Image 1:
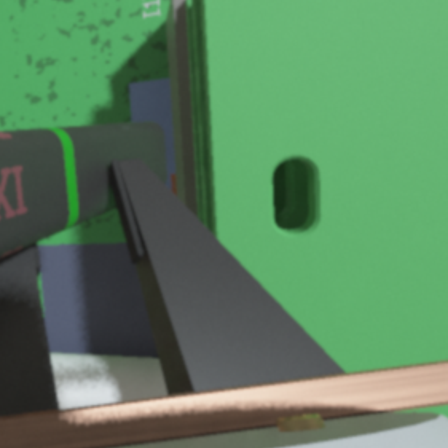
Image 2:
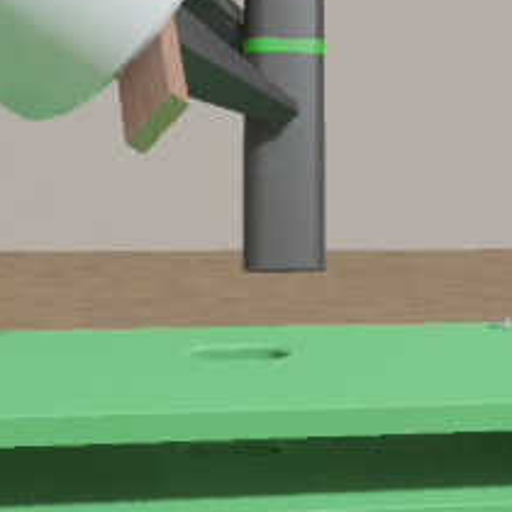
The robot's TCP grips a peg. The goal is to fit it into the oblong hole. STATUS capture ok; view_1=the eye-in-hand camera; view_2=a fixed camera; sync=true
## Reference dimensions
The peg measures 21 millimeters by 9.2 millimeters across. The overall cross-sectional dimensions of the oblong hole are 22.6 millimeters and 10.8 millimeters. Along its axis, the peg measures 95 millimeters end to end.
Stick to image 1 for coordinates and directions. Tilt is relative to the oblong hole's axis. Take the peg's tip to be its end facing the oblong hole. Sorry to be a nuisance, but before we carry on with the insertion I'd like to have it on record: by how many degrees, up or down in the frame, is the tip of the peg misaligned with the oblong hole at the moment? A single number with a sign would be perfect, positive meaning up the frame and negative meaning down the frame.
+2°
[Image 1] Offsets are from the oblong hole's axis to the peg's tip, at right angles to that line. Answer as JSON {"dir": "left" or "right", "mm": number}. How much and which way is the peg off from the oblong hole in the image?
{"dir": "left", "mm": 40.9}
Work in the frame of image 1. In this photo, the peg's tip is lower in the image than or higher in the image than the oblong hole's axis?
Higher
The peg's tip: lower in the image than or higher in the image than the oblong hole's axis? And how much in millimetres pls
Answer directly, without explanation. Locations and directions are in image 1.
Higher, 11.6 mm
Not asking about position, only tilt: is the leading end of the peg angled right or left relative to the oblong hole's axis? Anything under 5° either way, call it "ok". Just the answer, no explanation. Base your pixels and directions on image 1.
Right
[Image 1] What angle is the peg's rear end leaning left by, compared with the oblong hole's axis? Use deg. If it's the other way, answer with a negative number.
20
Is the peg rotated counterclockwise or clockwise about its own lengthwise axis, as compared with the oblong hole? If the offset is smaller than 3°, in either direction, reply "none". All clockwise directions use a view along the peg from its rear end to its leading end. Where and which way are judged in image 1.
none
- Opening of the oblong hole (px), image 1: x=294, y=197
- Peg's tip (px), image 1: x=150, y=156
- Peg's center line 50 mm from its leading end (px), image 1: x=67, y=176
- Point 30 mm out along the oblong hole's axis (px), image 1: x=338, y=215
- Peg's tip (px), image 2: x=283, y=270
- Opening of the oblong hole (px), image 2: x=238, y=351
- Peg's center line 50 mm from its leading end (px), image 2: x=284, y=73
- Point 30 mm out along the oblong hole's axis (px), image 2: x=246, y=221
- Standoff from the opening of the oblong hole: 9.0 mm
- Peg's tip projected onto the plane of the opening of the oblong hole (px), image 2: x=281, y=306
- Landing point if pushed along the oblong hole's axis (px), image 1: x=149, y=155
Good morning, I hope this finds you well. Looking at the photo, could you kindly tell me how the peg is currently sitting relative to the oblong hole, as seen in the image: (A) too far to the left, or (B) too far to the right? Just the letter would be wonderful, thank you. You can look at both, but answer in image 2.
B
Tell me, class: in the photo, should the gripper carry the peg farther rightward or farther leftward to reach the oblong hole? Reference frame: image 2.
It should carry it farther leftward.
